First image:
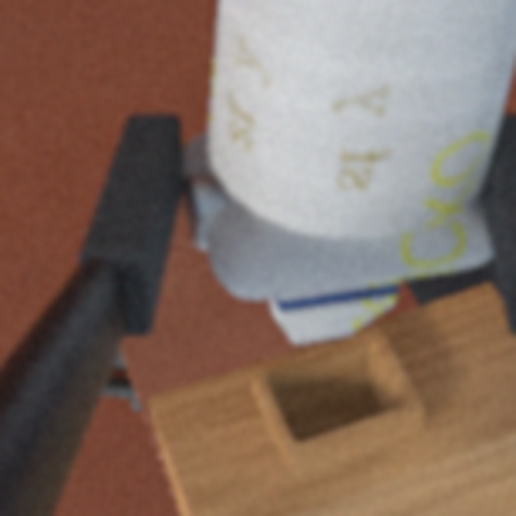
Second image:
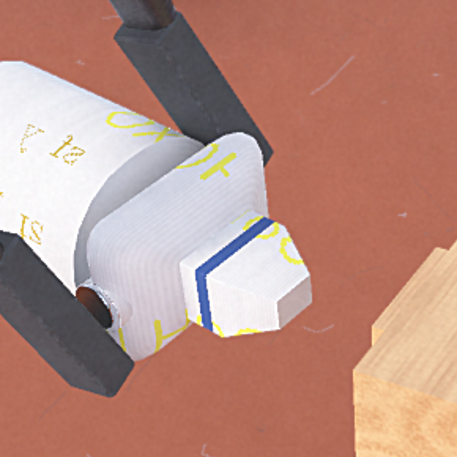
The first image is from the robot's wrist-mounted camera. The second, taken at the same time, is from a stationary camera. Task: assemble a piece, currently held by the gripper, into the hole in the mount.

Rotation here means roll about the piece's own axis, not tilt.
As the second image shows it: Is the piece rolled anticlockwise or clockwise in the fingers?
clockwise
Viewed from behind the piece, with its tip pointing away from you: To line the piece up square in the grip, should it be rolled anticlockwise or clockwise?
clockwise
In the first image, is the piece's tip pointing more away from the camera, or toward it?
away
